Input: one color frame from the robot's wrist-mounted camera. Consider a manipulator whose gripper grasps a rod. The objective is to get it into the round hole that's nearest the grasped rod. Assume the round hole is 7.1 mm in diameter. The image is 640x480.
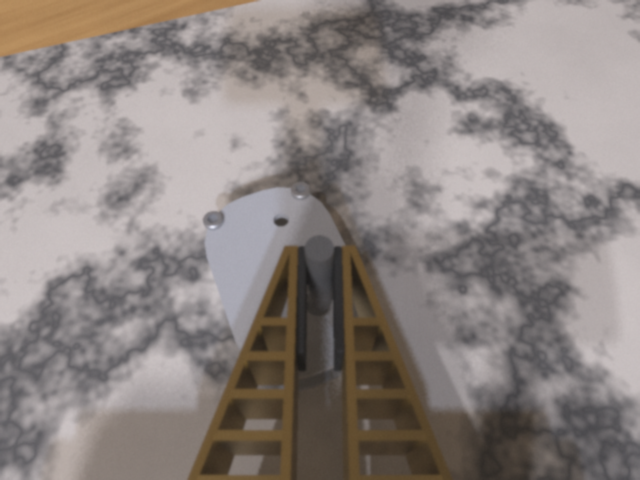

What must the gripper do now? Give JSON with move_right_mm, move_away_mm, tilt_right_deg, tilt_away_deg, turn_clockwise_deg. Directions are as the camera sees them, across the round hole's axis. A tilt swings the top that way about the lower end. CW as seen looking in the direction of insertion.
{"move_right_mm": -0.8, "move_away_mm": 0.0, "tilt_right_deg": 1, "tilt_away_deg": 2, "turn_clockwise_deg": 0}
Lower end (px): x=320, y=300
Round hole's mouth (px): x=317, y=303
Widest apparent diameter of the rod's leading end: 23 px
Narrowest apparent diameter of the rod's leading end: 22 px
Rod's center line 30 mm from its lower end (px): x=319, y=254
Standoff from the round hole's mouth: 0.0027 m
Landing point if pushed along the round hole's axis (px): x=320, y=303
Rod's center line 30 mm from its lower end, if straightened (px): x=320, y=250
